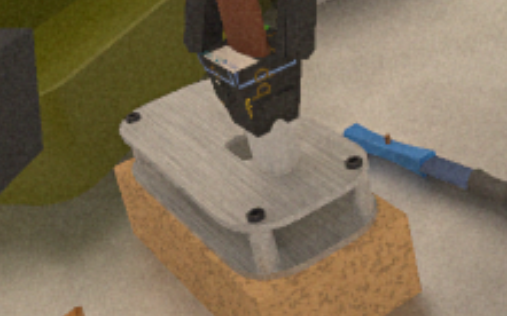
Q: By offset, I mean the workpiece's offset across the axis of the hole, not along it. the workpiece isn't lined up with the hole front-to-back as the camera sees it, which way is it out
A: forward, toward the camera
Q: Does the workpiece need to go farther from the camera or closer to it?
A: Farther from the camera, by 13.9 mm.
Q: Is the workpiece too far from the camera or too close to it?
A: Too close to the camera, by 13.9 mm.
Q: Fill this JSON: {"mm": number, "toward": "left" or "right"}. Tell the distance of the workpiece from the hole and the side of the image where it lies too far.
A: {"mm": 5.2, "toward": "right"}
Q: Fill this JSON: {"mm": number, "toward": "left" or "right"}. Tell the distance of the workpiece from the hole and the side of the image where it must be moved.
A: {"mm": 5.2, "toward": "left"}
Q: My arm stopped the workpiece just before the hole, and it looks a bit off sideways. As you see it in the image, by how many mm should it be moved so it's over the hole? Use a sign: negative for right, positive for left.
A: +5.2 mm
